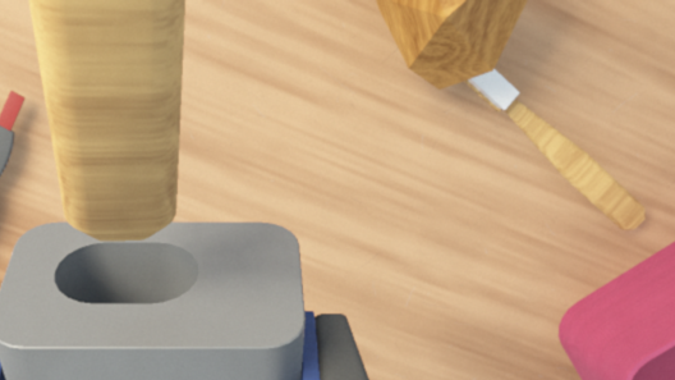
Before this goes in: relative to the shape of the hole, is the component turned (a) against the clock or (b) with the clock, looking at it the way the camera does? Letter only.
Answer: a
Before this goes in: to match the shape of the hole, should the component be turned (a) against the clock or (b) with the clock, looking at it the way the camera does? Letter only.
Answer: b
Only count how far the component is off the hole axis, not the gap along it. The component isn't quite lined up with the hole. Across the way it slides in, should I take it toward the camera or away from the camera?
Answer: away
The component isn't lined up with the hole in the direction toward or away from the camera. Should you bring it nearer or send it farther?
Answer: Farther
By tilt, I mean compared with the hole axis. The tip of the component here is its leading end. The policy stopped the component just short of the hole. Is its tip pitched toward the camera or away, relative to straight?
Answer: Its tip is pitched away from the camera.
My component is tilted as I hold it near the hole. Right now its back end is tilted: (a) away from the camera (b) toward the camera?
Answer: b
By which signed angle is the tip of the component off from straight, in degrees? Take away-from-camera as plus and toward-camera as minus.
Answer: +17°
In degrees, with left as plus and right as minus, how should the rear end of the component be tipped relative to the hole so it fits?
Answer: +3°
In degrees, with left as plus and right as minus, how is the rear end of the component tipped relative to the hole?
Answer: -3°
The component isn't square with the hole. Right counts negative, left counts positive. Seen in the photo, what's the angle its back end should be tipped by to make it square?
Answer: 3°
